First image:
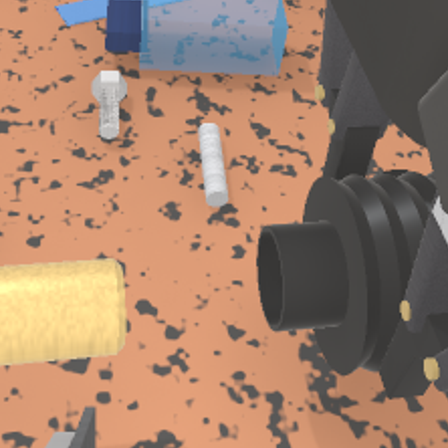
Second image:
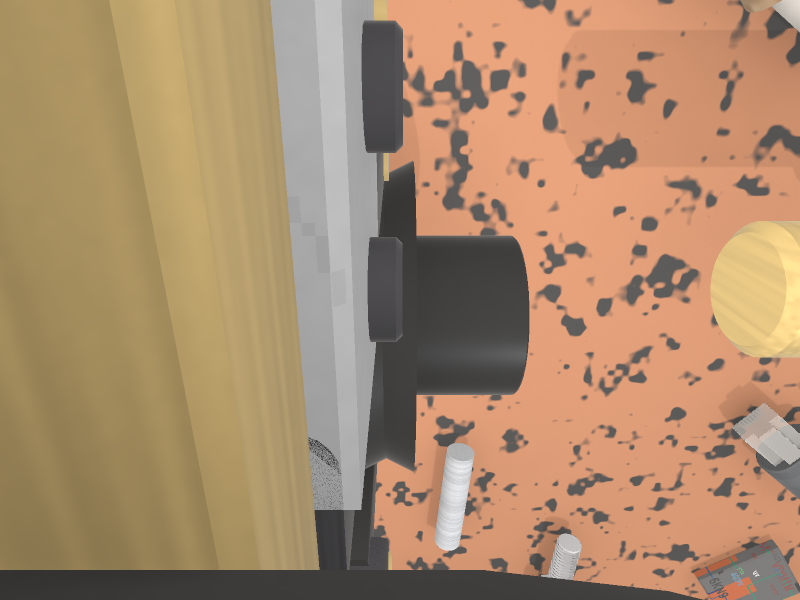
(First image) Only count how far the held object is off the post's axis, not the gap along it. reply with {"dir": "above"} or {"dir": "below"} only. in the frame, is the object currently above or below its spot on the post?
{"dir": "above"}

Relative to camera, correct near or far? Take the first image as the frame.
Near
